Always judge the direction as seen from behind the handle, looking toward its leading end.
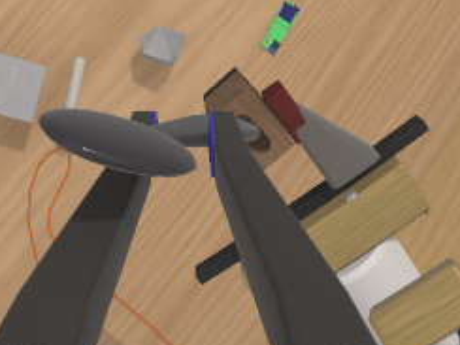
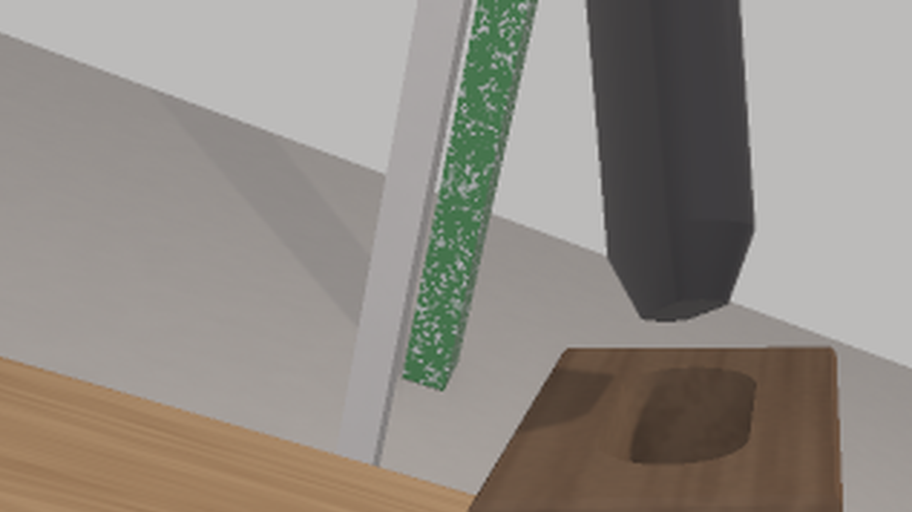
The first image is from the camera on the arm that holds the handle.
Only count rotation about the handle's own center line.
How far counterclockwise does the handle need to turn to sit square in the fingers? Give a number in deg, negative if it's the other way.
22
